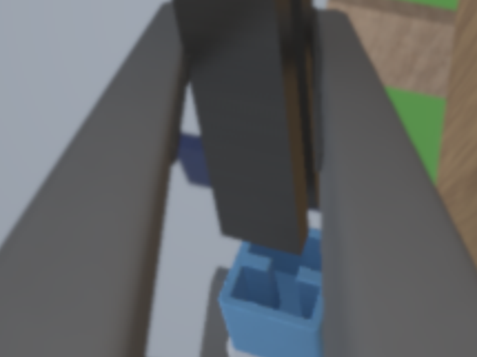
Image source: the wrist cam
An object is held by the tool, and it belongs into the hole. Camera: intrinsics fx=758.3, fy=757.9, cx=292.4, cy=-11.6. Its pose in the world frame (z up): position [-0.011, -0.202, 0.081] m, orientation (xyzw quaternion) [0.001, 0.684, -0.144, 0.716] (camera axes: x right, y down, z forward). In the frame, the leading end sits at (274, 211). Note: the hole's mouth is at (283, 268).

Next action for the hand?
Tilt the object's rear end 3° toward the viewer, pivoting on its leading end. Then push it straight in.
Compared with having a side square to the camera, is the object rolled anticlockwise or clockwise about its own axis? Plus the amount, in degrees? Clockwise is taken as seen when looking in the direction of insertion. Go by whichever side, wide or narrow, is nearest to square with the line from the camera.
clockwise, 26°
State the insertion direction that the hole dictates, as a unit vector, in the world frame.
[0.80, 0.58, -0.19]
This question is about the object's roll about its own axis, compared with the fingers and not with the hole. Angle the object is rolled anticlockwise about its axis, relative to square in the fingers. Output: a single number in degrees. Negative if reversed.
-19
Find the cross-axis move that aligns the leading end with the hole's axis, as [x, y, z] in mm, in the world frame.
[-0.3, 0.4, 0.0]
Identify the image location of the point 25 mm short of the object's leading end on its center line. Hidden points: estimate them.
(264, 131)
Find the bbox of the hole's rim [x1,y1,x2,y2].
[233, 222, 332, 318]
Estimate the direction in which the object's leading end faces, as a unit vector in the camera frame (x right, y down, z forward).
[0.07, 0.79, 0.61]
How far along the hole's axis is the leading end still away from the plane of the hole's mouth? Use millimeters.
22.7 mm
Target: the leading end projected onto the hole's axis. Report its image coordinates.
(273, 213)
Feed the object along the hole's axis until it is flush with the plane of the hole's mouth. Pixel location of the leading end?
(284, 266)
